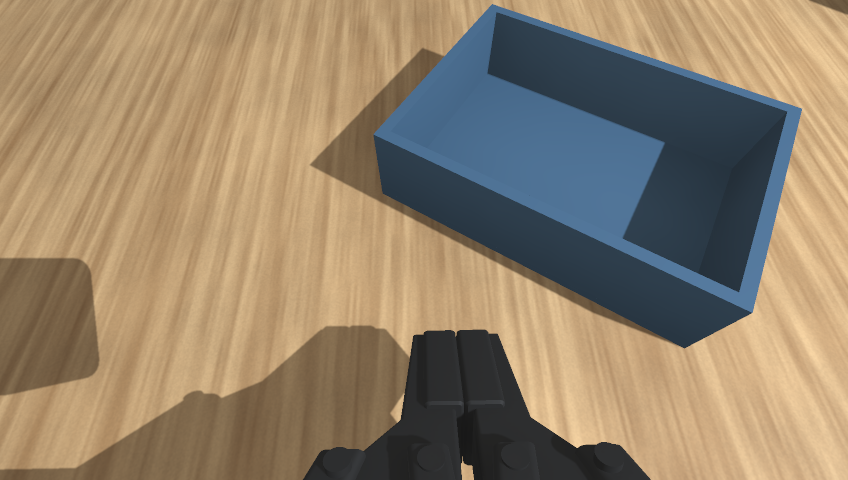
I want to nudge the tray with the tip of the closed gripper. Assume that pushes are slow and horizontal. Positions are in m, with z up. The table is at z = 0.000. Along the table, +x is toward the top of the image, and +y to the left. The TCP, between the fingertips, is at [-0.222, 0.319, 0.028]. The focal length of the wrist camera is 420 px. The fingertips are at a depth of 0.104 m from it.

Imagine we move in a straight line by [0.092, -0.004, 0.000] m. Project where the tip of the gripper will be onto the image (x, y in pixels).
[456, 98]

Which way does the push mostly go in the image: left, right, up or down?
up

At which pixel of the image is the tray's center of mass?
[572, 163]

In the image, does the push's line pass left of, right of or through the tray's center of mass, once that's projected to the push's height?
Left of it

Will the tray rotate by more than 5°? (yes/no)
yes
